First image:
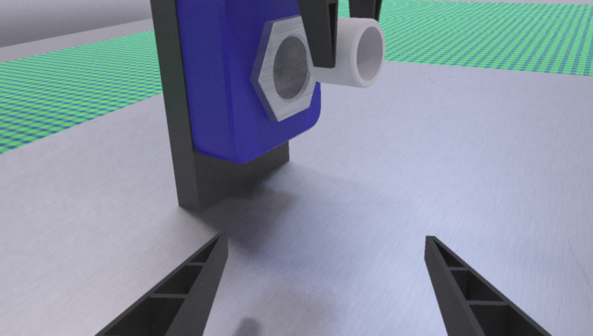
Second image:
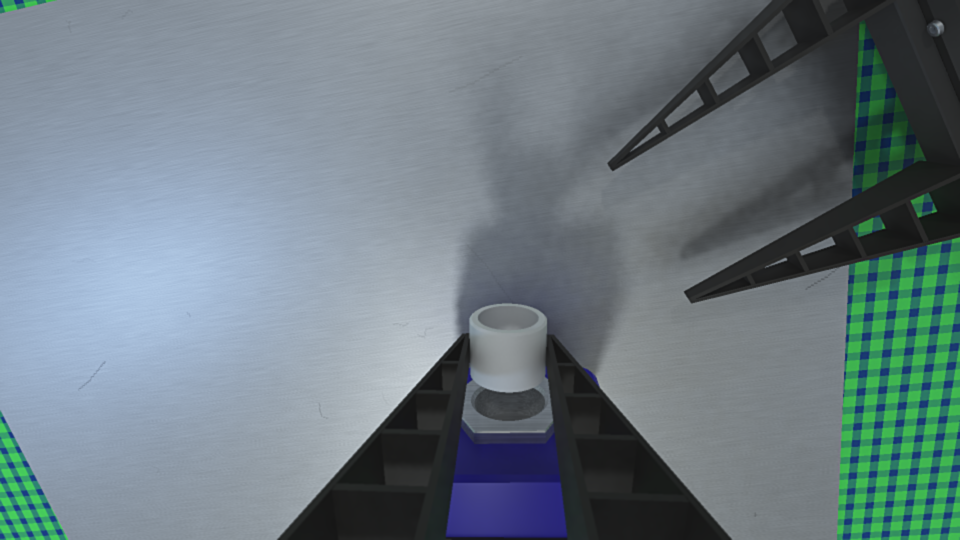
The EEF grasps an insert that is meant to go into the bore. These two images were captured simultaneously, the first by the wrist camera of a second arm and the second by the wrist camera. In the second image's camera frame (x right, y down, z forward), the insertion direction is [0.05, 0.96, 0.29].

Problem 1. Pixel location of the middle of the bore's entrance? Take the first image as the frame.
[293, 68]
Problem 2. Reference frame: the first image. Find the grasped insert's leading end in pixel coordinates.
[325, 50]
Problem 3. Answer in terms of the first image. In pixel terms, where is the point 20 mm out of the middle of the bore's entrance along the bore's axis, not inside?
[333, 73]
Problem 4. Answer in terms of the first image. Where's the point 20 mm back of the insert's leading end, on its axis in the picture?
[368, 53]
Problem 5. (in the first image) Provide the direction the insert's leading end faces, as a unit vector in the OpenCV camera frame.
[-0.80, -0.20, 0.57]
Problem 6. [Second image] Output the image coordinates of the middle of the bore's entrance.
[509, 398]
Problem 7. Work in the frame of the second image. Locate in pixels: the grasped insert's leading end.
[507, 371]
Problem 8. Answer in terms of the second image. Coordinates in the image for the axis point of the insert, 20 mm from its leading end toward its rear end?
[508, 319]
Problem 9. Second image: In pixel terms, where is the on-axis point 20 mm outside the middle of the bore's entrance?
[507, 350]
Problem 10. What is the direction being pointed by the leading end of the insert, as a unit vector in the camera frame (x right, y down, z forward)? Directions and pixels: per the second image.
[0.01, 0.95, 0.32]
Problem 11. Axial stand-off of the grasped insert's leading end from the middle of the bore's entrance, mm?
16.1 mm
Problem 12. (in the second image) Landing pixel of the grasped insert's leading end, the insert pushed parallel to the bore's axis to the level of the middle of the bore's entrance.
[509, 411]
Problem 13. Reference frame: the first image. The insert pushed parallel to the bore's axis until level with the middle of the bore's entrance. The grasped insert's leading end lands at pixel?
[292, 47]
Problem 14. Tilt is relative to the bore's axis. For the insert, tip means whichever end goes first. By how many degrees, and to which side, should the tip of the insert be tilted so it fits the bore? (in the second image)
2° to the right
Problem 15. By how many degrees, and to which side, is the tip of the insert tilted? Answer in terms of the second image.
2° to the left
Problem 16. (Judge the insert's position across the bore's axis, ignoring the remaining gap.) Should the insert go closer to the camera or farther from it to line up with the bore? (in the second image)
Farther
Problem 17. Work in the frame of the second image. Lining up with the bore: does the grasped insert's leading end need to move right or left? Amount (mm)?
Right, 0.3 mm
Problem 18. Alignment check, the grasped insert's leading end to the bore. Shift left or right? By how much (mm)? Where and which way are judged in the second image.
Right, 0.3 mm
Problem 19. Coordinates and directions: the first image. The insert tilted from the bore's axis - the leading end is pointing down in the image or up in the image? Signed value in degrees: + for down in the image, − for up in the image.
+1
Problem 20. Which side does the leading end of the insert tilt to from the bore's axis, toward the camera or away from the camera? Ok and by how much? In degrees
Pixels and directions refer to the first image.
Away, 3 deg
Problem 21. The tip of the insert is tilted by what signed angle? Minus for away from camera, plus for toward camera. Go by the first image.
-3°
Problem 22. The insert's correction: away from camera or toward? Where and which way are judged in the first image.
Away from the camera.
